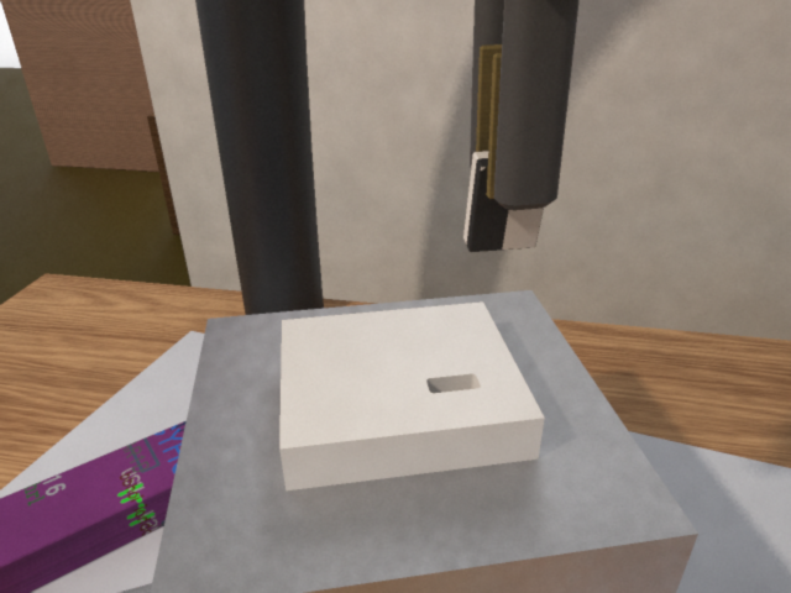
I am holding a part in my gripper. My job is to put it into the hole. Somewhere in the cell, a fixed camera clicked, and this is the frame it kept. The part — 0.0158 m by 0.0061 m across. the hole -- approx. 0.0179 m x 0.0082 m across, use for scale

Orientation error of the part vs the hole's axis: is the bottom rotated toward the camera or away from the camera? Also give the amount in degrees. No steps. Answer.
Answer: 10 degrees away
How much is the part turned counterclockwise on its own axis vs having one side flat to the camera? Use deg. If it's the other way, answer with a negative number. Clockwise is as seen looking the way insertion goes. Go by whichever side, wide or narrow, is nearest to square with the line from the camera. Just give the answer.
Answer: 21
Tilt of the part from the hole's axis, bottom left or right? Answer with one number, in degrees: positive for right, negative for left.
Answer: -3
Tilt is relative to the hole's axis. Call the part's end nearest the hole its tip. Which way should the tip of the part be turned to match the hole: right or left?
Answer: Right
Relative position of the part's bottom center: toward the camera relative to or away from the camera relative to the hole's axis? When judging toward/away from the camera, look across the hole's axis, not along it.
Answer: Toward
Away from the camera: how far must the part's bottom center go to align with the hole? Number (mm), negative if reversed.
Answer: 35.6
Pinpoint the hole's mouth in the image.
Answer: (453,383)
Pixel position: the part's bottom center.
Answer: (499,243)
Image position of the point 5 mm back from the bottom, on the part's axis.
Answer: (502,225)
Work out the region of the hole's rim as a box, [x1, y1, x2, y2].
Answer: [425, 373, 481, 393]
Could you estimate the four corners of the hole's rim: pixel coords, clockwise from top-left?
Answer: (425,378), (475,373), (481,388), (430,393)
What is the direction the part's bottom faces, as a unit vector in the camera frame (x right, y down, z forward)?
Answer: [-0.03, 0.75, 0.66]
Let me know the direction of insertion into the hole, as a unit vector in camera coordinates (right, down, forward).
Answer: [0.01, 0.86, 0.52]
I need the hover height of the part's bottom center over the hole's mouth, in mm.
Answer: 70.8
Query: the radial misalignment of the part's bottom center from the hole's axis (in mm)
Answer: 37.0
